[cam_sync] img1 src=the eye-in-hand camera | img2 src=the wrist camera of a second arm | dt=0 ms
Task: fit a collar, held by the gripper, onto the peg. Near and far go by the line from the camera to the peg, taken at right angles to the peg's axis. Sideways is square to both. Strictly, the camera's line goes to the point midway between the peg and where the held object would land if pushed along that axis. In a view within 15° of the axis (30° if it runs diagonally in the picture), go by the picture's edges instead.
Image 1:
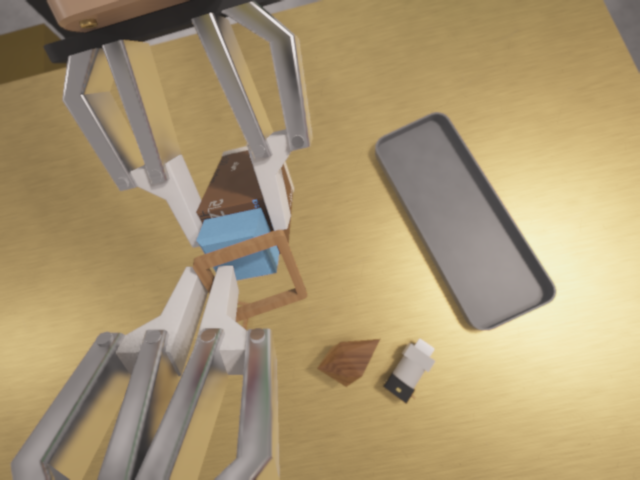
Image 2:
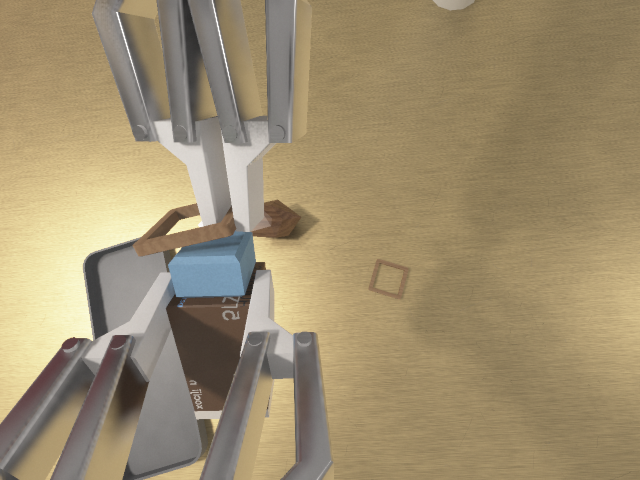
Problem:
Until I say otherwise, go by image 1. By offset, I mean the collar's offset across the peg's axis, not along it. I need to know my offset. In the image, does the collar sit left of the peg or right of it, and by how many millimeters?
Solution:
Right of it, 7.9 mm

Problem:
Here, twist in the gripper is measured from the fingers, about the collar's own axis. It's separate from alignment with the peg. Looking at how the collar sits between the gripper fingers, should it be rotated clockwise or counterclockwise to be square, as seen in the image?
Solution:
Clockwise

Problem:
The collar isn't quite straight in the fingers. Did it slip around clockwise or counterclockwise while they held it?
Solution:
It slipped around counterclockwise, 13 degrees.

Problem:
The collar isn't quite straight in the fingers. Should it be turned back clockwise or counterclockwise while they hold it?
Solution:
It should be turned back clockwise, 13 degrees.

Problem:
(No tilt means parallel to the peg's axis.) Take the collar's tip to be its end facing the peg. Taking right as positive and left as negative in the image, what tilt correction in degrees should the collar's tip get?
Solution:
10°

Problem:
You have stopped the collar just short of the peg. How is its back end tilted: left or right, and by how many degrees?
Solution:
Right, 10°

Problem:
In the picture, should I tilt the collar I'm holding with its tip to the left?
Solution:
No

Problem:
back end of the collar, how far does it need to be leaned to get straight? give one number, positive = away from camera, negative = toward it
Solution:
+6°

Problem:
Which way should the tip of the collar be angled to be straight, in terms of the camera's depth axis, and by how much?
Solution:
Toward the camera, 6°

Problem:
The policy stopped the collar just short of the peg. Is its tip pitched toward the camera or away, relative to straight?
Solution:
Its tip is pitched away from the camera.

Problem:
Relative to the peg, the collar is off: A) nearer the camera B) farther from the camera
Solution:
B

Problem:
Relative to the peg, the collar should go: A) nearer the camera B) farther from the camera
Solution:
A
